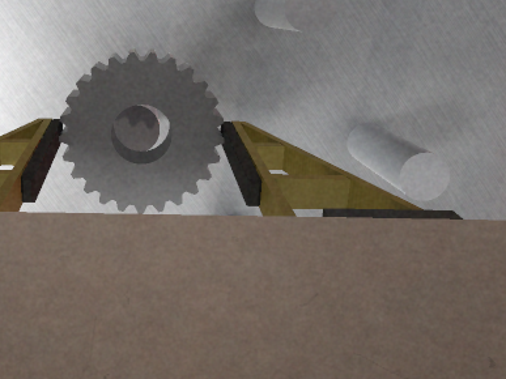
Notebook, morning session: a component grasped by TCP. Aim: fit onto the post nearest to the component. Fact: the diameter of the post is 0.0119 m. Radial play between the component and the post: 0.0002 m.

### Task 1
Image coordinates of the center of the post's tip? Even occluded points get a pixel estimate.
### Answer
(134, 129)

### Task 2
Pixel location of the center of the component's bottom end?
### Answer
(141, 124)

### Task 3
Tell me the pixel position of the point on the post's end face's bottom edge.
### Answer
(134, 154)

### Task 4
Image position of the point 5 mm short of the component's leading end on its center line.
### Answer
(141, 129)

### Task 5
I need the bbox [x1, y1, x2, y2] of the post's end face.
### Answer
[109, 104, 159, 154]

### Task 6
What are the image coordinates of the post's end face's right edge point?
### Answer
(159, 129)

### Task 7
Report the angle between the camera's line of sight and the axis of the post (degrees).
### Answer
14.0

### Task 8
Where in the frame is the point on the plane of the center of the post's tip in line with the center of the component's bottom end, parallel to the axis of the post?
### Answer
(141, 116)

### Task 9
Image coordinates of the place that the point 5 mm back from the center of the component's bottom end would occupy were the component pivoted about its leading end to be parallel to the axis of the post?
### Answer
(141, 129)

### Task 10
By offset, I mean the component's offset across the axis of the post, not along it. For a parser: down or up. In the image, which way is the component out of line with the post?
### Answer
up

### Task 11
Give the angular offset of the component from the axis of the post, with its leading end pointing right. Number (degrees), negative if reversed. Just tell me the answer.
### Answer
0.0

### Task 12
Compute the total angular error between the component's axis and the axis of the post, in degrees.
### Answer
0.0
